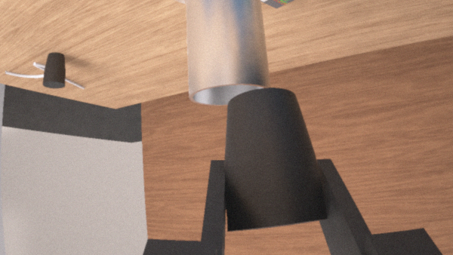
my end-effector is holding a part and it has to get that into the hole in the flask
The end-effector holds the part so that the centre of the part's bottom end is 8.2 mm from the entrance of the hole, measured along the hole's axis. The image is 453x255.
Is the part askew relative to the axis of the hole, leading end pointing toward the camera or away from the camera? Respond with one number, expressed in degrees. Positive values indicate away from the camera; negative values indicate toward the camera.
8.8
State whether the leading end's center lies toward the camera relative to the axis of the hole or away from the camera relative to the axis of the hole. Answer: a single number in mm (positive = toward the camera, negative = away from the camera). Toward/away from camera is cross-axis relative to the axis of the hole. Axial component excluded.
18.7
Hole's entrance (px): (230, 95)
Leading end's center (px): (262, 102)
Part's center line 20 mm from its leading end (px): (269, 157)
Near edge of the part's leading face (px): (262, 88)
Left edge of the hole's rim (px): (193, 99)
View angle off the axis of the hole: 75.5°
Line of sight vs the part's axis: 68.3°
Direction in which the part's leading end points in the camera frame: [-0.10, -0.93, 0.36]
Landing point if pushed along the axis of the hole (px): (259, 80)
